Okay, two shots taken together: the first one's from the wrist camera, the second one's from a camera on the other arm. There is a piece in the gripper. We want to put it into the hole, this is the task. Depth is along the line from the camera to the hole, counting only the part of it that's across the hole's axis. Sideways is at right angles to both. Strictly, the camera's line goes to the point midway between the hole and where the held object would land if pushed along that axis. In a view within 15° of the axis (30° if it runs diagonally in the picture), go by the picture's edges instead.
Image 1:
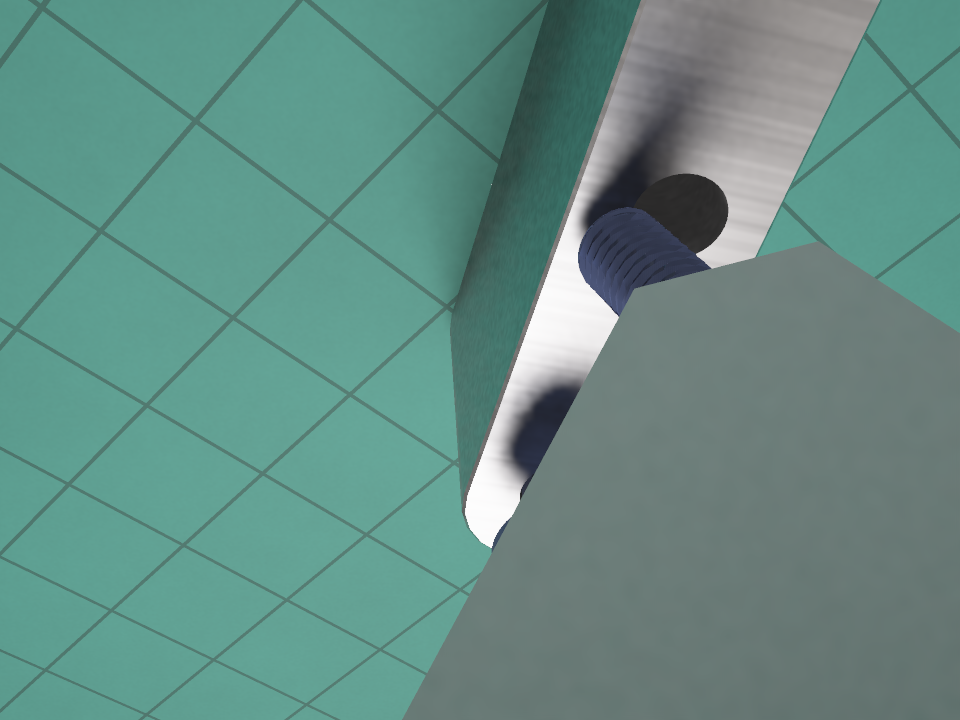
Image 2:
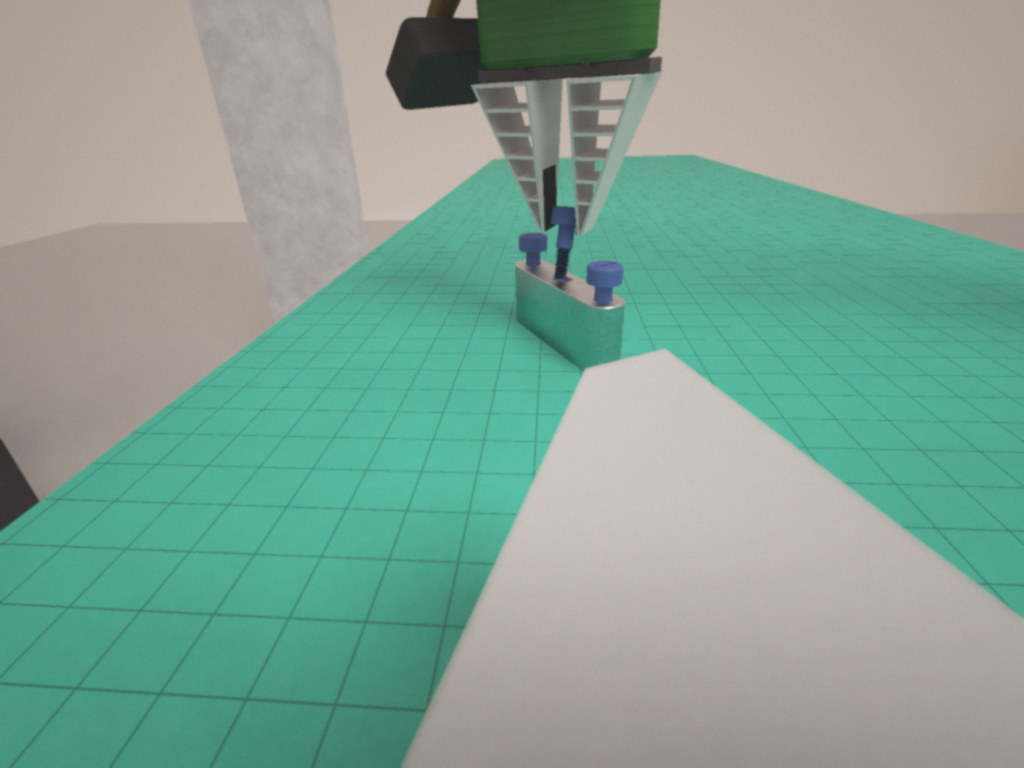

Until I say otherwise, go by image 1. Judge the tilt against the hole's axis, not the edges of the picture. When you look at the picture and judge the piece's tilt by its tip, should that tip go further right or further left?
The tip should go further right.

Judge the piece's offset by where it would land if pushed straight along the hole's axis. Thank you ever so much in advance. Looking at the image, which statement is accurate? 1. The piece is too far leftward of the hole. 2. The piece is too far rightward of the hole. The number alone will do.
1

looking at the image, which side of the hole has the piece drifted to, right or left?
left
